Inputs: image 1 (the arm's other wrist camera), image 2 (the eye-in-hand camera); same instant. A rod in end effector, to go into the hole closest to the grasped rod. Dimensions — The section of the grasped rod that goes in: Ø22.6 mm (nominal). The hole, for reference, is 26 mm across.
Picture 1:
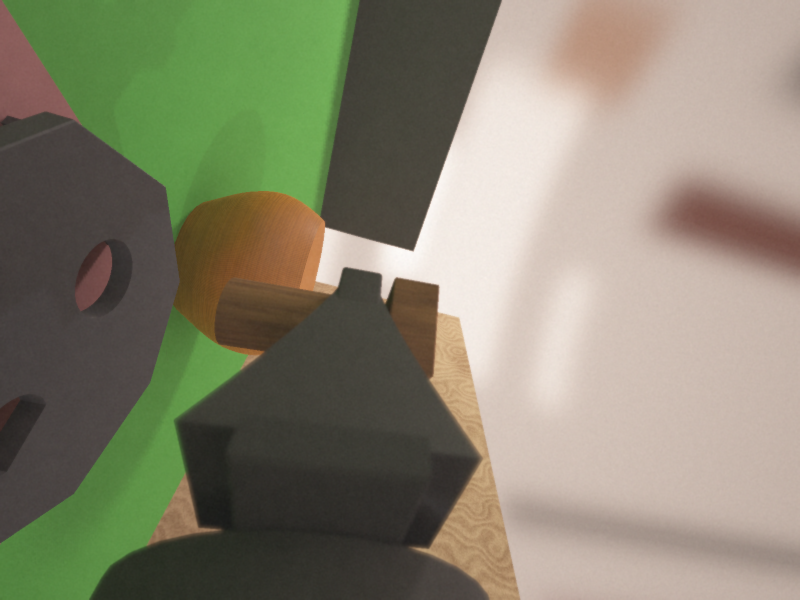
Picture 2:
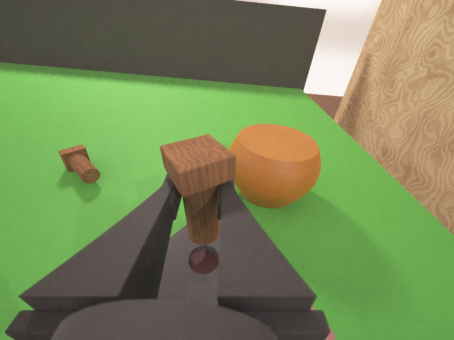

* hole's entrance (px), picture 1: (106, 278)
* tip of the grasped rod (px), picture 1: (229, 311)
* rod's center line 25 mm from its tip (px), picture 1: (305, 323)
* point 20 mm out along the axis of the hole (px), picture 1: (172, 293)
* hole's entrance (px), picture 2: (204, 258)
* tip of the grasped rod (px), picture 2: (204, 231)
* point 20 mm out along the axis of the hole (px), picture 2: (204, 244)
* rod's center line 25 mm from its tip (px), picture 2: (201, 206)
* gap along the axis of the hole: 39 mm
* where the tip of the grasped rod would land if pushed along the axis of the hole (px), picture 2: (203, 261)
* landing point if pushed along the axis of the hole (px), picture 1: (101, 281)
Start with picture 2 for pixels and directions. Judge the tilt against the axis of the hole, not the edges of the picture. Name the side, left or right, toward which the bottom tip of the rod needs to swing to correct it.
left
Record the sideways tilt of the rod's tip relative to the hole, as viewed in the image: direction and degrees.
Right, 4°
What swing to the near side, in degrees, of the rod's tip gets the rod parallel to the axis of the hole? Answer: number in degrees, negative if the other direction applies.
-1
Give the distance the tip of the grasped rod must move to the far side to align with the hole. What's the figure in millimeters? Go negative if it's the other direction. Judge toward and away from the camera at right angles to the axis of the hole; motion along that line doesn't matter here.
2
